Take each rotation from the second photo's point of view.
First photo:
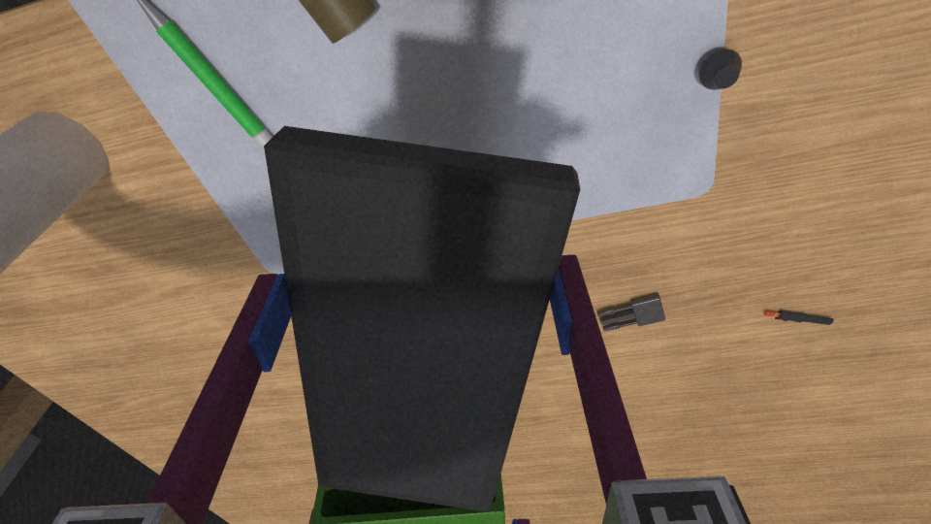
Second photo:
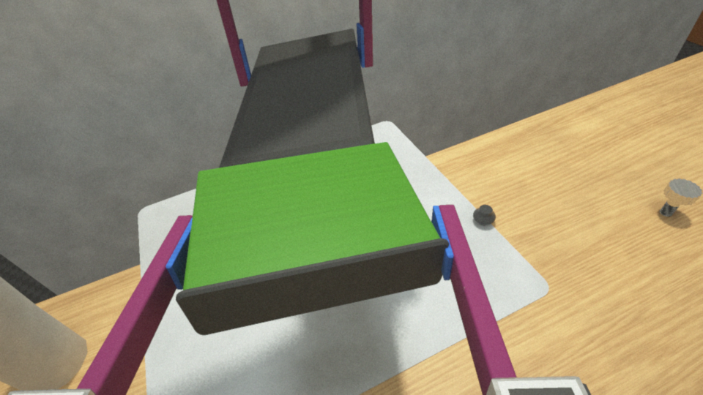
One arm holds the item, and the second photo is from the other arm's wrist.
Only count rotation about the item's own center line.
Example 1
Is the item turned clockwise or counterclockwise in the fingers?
counterclockwise
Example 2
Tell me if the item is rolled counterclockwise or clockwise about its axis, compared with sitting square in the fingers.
counterclockwise
